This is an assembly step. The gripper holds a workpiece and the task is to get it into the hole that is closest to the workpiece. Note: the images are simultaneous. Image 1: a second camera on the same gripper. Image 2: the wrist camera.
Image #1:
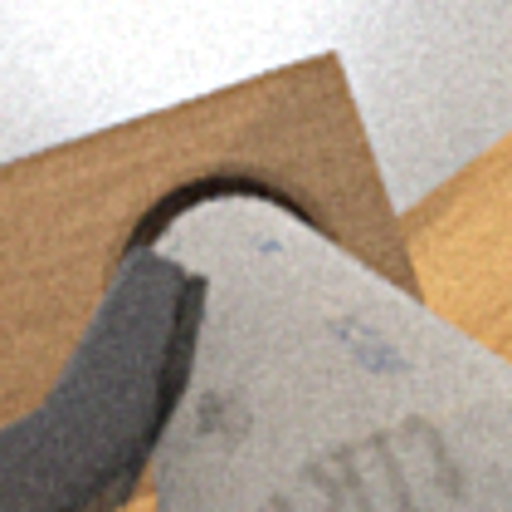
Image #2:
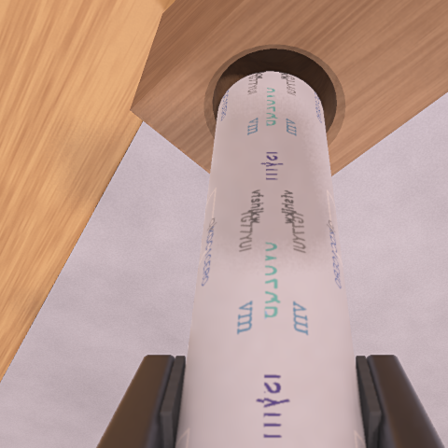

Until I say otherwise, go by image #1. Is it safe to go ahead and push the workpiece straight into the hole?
Yes. It's lined up and straight, so push it straight in.
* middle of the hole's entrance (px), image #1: [226, 284]
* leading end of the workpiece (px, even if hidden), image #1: [233, 288]
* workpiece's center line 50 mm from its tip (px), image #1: [275, 361]
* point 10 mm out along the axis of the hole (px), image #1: [231, 294]
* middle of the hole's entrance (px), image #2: [274, 110]
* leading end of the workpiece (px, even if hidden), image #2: [270, 115]
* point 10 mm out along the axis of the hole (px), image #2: [274, 132]
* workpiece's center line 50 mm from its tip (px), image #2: [270, 255]
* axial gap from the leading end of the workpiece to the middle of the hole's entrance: 2.2 mm
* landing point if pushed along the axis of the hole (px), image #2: [270, 110]
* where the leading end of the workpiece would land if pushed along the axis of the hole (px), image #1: [232, 286]
